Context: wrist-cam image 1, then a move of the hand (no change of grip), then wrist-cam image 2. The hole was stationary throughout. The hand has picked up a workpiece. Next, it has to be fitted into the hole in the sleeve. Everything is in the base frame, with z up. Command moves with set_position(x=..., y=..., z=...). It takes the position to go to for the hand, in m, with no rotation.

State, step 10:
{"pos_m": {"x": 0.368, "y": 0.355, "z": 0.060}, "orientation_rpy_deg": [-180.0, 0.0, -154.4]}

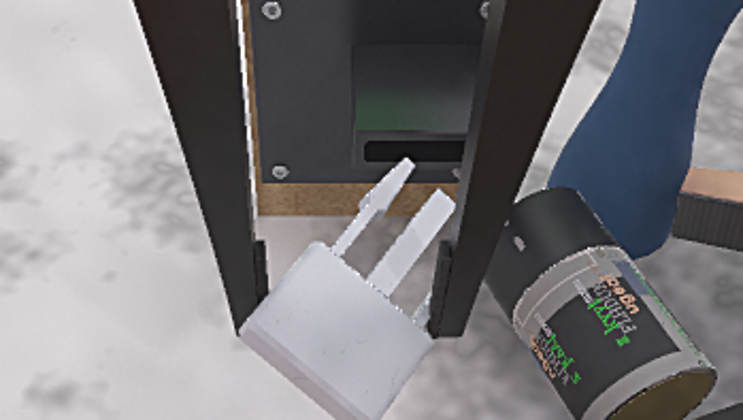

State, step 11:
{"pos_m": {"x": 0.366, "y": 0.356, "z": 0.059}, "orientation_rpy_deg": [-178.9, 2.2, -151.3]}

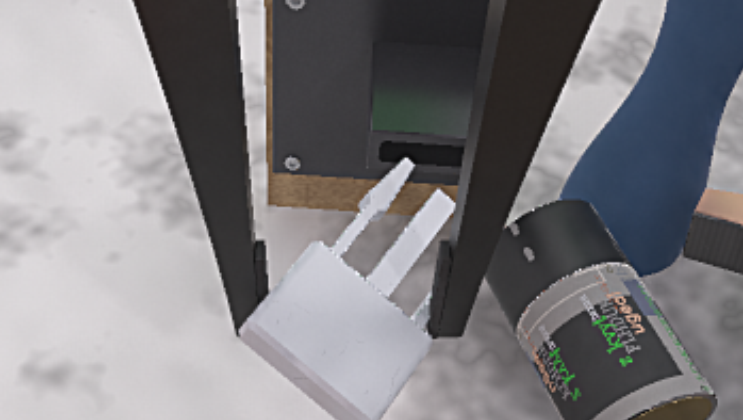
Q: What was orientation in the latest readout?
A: [-178.9, 2.2, -151.3]
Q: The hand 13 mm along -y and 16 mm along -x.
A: set_position(x=0.350, y=0.343, z=0.059)
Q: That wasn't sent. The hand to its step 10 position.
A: set_position(x=0.368, y=0.355, z=0.060)
